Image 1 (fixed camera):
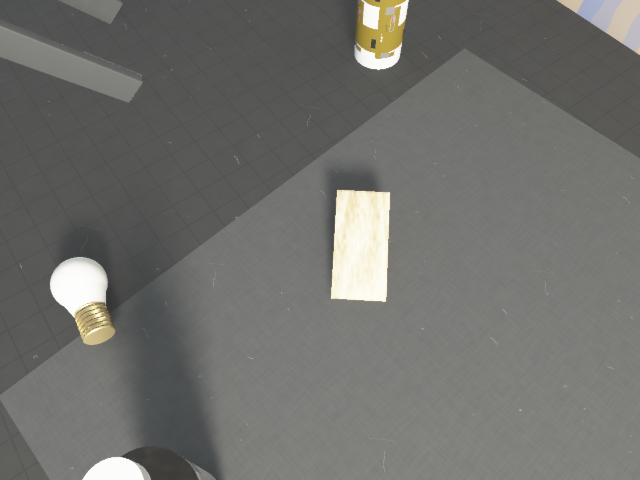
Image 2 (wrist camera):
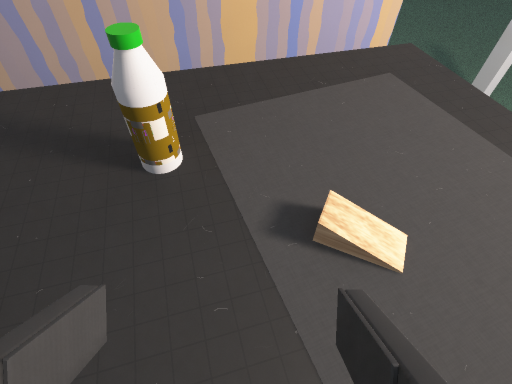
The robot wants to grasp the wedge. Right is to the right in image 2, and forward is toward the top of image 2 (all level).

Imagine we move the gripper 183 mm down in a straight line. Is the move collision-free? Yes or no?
No
